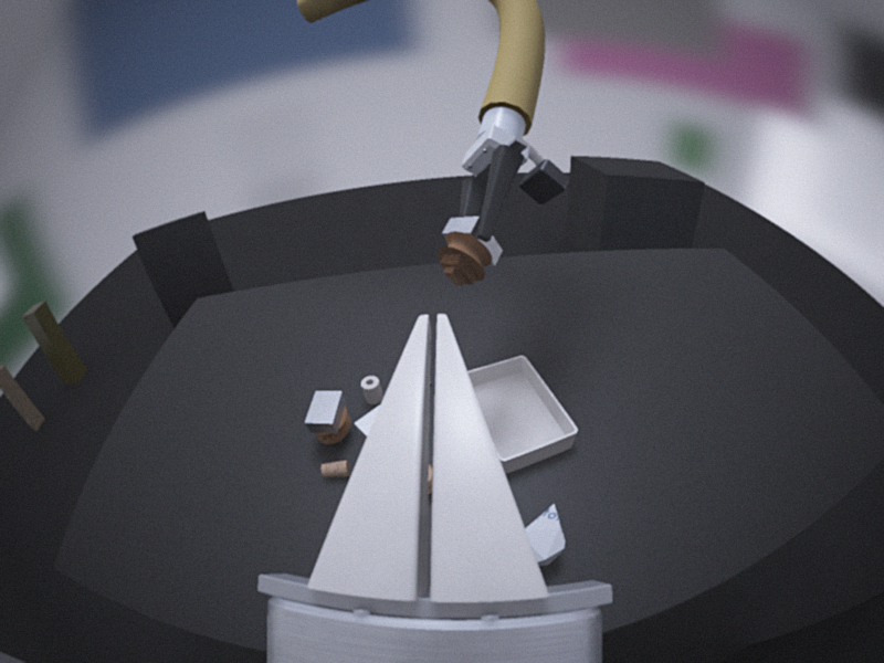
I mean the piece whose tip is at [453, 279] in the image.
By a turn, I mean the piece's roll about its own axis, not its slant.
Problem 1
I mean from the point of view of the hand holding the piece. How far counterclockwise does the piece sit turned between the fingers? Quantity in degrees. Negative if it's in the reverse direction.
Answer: +28
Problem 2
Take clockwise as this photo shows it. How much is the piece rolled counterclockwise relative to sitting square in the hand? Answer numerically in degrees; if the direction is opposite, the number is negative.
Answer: -28
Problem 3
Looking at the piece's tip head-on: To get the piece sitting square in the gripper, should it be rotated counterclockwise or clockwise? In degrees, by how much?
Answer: Counterclockwise, 28°
